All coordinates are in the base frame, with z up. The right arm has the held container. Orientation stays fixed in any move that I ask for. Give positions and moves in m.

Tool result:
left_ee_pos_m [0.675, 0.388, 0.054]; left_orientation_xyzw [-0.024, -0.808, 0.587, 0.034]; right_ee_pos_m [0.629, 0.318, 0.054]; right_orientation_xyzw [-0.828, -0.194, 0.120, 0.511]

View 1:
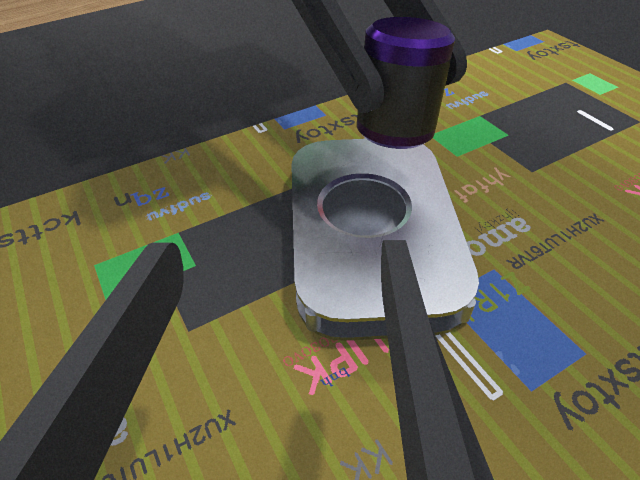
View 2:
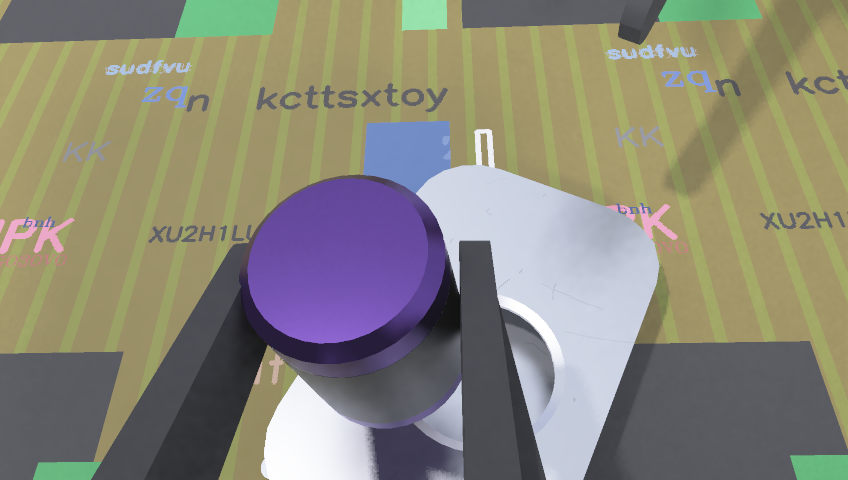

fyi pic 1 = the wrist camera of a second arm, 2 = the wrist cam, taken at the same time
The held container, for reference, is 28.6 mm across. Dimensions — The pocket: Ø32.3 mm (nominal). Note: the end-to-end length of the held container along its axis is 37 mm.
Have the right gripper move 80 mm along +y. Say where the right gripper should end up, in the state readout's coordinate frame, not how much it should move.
[0.629, 0.398, 0.054]
